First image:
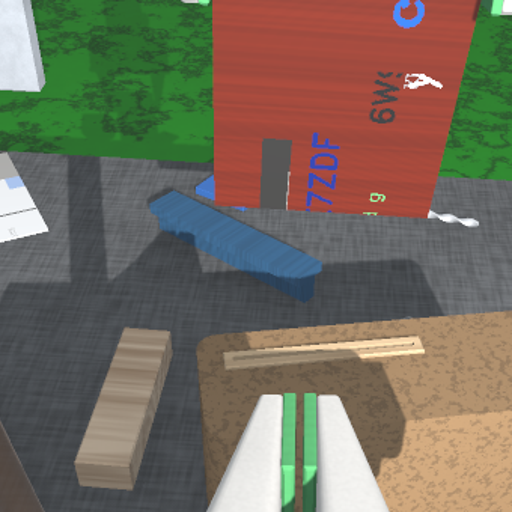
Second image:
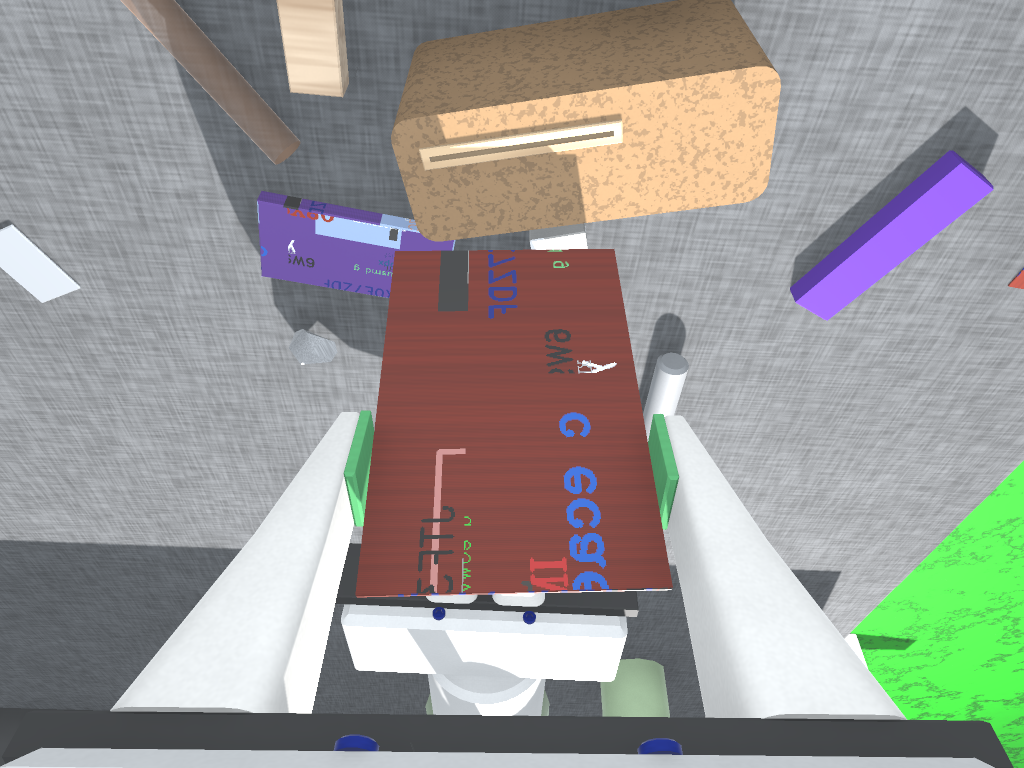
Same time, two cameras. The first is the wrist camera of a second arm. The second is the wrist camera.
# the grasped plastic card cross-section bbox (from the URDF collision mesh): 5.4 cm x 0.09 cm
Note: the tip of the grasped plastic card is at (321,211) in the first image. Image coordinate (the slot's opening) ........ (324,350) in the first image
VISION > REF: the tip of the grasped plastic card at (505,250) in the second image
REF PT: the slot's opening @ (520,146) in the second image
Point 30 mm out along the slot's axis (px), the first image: (331,268)
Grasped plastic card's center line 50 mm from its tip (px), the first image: (344,18)
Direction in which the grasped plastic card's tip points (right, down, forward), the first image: [-0.07, 0.65, 0.75]
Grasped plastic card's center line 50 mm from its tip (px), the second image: (509,418)
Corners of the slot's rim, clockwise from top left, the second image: (431,156), (611,131), (611,136), (432,162)
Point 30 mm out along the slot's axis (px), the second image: (520,201)
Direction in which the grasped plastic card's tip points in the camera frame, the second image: [-0.03, -0.80, 0.60]
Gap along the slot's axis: 49 mm
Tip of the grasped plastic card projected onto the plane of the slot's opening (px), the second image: (507,152)
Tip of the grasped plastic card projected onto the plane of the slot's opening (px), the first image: (312,354)

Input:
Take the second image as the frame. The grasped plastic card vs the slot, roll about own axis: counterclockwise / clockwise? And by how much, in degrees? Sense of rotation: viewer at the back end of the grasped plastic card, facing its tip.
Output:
Clockwise, 9.3 degrees

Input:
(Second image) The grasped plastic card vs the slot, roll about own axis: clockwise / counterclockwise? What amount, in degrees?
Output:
Clockwise, 9.3 degrees

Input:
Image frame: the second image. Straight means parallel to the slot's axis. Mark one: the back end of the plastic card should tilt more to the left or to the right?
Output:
left

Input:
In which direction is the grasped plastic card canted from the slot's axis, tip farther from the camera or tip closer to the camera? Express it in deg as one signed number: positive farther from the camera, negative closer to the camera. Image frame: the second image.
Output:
-6.3

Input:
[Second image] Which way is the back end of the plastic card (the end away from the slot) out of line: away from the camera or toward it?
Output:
Away from the camera

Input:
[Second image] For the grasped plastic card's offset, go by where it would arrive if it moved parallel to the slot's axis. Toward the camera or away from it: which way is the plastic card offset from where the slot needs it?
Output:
Away

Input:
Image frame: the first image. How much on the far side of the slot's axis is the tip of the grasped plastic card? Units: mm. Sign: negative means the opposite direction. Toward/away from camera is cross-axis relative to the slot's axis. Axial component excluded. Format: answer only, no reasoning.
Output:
-2
